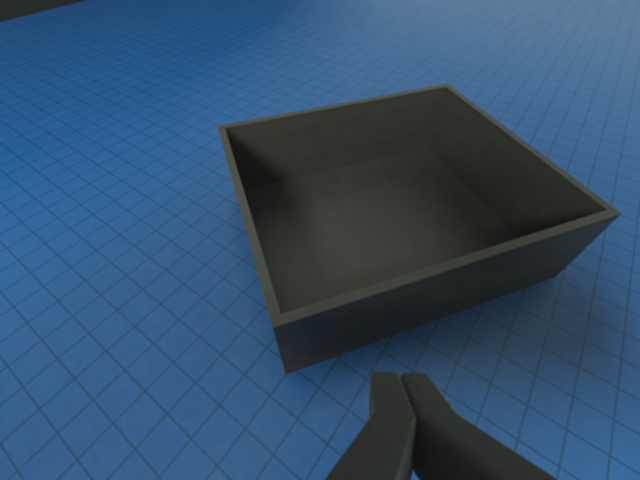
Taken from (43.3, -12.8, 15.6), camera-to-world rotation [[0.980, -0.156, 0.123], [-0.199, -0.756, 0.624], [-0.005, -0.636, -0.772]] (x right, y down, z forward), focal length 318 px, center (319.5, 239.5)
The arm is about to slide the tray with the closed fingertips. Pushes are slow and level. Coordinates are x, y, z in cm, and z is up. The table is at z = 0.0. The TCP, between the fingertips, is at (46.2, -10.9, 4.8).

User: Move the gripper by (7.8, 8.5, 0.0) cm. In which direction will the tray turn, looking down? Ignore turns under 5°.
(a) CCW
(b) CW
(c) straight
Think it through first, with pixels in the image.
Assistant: The push goes from (398, 399) to (485, 186).
In the image, it goes mostly up.
The center of mass is at (381, 209). Projected to the push's height, it's at (389, 169).
The push's line passes right of the center of mass.
Pushing up, right of the center of mass, turns it counterclockwise.
Answer: a
